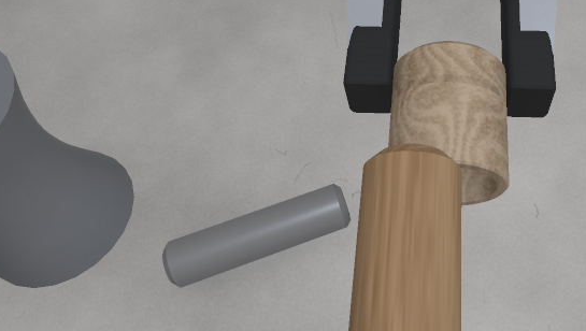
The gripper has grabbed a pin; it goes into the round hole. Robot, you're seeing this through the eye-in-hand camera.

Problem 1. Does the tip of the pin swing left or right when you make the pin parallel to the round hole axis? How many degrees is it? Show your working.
Tip at (413, 157)
20 mm back along its center line: (406, 305)
If it were straight, that would be at (405, 305)
The difference has a component of 1.0 px right
At about 7.95 px/mm, that's 1.0 / 7.95 = 0.1 mm
Its rear end leans asin(0.1 / 20) = 0° that way
Final answer: 0 degrees
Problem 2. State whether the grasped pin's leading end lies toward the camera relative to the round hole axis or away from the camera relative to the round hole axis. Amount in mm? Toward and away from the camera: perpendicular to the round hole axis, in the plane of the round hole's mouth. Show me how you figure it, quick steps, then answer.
Tip at (413, 157), round hole at (447, 186)
Gap along the axis ≈ 3.2 mm
Pushed straight in, it lands at (414, 137)
Its miss has a component of 47.4 px toward the camera
Scale that way ≈ 2.45 px/mm
Offset = 47.4 / 2.45 = 19.3 mm
Final answer: Toward, 19.3 mm
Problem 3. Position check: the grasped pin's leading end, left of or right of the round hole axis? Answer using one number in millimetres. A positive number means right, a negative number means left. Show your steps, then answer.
Tip at (413, 157), round hole at (447, 186)
Gap along the axis ≈ 3.2 mm
Pushed straight in, it lands at (414, 137)
Its miss has a component of 34.4 px left
Scale that way ≈ 6.3 px/mm
Offset = 34.4 / 6.3 = 5.5 mm
Final answer: -5.5
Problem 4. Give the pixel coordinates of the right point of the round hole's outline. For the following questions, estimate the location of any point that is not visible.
(497, 187)
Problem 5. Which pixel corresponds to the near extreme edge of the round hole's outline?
(449, 166)
